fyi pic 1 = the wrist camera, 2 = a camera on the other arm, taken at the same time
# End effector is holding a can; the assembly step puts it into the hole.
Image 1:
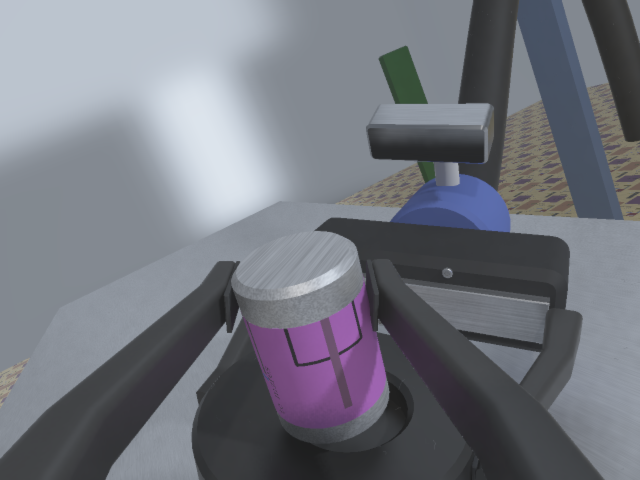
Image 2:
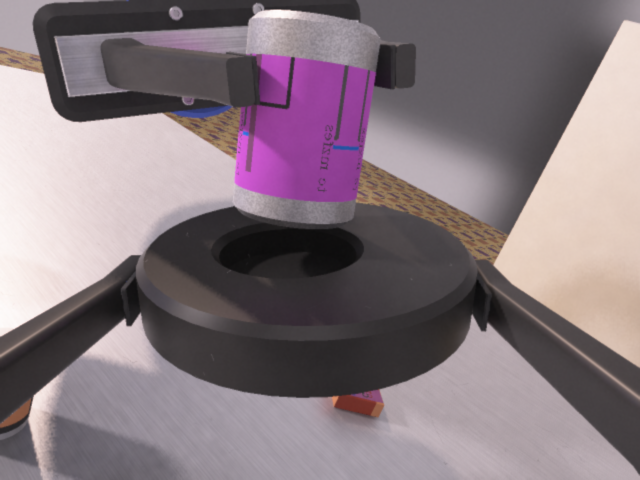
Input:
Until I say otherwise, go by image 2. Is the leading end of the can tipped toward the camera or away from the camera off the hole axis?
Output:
Toward
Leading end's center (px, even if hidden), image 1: x=334, y=403
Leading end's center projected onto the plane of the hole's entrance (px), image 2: x=293, y=235
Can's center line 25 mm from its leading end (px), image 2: x=303, y=127
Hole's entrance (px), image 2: x=288, y=245
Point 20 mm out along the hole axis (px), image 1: x=344, y=351
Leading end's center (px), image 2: x=292, y=214
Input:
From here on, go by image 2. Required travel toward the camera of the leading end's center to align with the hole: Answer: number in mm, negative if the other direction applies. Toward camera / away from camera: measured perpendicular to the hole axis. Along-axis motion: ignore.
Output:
+8
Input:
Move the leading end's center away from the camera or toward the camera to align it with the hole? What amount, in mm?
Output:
8 mm toward
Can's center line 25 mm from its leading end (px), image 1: x=315, y=338
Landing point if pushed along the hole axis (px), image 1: x=335, y=419
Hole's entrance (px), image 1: x=348, y=403
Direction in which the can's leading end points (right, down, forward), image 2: [-0.13, 0.96, 0.26]
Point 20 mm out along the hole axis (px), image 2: x=287, y=176
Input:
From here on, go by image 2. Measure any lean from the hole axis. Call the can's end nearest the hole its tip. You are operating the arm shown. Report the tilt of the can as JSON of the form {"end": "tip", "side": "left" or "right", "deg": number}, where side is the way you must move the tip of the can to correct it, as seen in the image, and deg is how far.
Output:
{"end": "tip", "side": "right", "deg": 7}
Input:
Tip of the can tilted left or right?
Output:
Left
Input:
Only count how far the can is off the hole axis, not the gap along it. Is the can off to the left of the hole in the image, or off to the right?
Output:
It's off to the right.
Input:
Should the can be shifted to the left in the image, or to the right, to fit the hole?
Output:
It should be shifted to the left.
